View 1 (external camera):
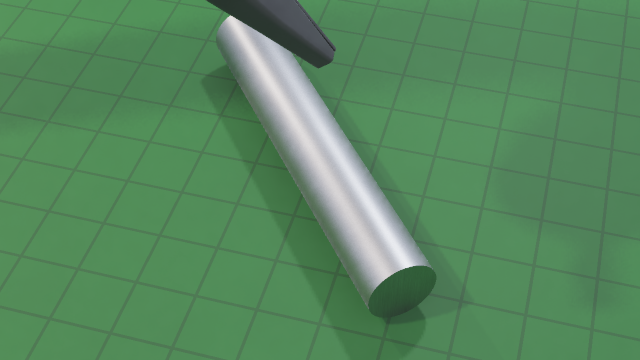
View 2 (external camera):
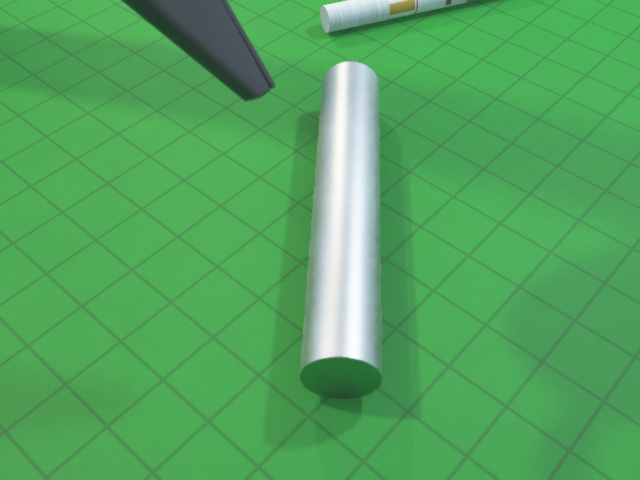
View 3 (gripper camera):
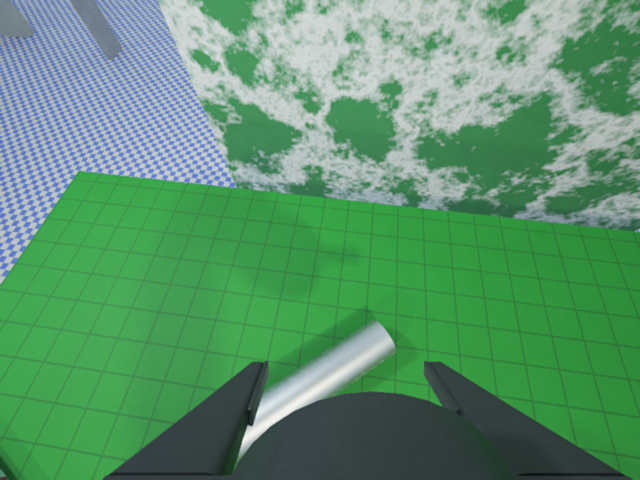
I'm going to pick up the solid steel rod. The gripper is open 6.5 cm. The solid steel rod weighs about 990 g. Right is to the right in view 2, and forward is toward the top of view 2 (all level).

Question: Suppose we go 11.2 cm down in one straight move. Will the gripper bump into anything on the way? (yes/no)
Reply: yes
